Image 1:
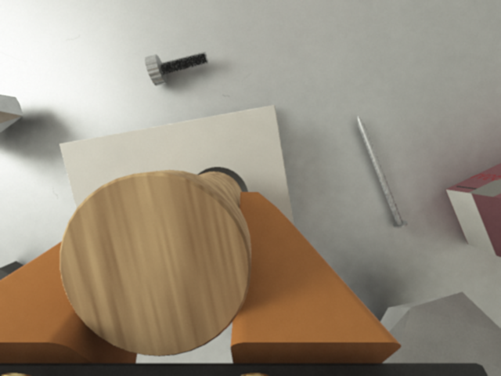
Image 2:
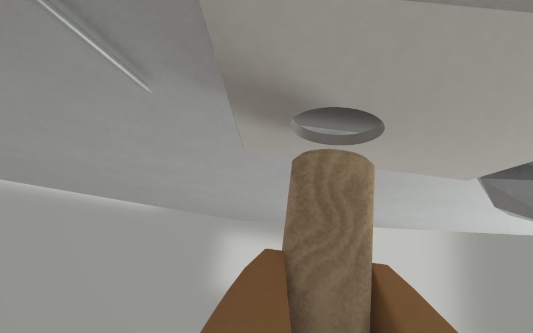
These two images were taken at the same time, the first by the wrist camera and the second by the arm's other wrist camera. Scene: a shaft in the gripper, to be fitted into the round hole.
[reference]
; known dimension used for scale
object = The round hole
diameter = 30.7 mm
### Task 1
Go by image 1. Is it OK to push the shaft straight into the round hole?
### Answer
Yes. It's lined up and straight, so push it straight in.
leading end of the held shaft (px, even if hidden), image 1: x=214, y=200
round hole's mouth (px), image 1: x=217, y=197
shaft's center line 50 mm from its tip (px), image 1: x=190, y=228
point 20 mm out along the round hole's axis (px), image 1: x=212, y=204
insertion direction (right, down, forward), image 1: [-0.01, -0.12, 0.99]
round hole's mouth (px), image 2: x=335, y=129
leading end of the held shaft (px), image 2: x=332, y=160
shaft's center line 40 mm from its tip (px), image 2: x=322, y=291
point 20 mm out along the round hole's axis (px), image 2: x=330, y=186
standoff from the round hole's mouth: 11.1 mm
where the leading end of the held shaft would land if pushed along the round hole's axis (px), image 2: x=334, y=129
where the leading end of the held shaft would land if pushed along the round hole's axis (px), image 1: x=217, y=196
